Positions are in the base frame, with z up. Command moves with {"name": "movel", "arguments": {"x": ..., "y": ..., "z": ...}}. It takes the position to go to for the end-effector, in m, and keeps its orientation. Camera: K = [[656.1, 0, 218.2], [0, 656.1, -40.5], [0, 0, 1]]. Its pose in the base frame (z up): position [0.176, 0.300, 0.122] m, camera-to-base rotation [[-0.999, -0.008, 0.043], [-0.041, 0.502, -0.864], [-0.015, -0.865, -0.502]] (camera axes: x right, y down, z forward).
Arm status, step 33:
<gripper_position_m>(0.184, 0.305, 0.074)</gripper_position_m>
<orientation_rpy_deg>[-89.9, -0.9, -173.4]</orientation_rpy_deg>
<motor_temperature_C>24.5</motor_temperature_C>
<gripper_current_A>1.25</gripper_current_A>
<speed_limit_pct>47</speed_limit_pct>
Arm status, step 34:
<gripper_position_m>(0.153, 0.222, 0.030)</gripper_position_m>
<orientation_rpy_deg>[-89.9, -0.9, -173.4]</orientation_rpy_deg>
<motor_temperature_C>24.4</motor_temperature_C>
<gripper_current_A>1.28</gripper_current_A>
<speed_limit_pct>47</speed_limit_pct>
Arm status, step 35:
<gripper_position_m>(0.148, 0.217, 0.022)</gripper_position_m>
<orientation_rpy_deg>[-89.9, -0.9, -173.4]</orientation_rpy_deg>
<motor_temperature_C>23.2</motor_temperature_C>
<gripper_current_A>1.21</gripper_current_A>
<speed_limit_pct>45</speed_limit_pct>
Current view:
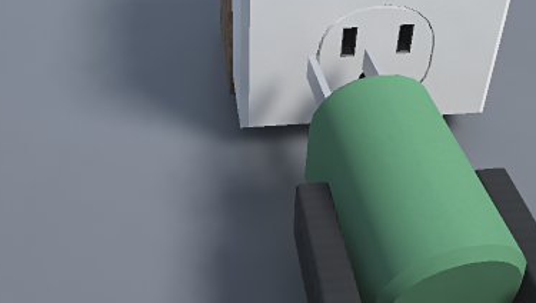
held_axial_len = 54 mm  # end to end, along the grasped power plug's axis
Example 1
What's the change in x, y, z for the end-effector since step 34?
(-0.005, -0.005, -0.008)
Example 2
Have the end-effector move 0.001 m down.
{"name": "movel", "arguments": {"x": 0.148, "y": 0.217, "z": 0.021}}
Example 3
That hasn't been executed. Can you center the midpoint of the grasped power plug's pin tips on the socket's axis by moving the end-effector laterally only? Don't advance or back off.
{"name": "movel", "arguments": {"x": 0.139, "y": 0.216, "z": 0.024}}
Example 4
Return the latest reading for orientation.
[-89.9, -0.9, -173.4]
